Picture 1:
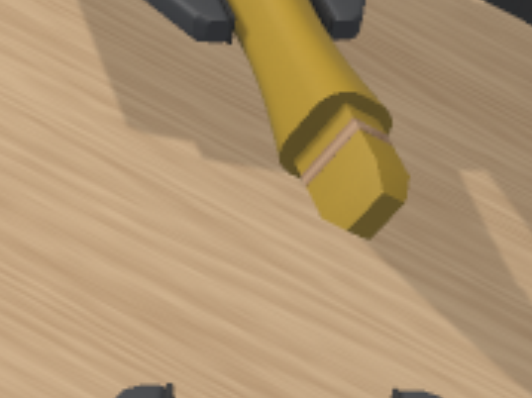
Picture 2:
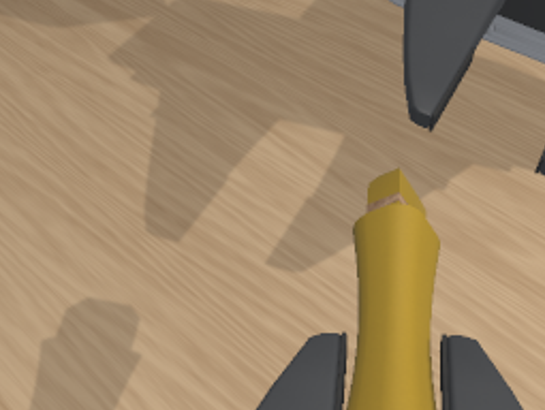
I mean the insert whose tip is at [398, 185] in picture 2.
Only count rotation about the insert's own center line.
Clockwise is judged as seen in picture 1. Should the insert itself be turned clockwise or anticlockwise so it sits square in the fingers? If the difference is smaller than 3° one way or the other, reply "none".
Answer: anticlockwise
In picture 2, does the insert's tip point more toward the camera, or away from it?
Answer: away
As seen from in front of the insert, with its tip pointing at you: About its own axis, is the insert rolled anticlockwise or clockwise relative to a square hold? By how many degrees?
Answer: clockwise, 29°
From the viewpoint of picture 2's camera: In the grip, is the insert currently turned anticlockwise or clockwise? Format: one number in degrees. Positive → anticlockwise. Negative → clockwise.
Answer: 29
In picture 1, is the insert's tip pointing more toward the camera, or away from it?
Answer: toward
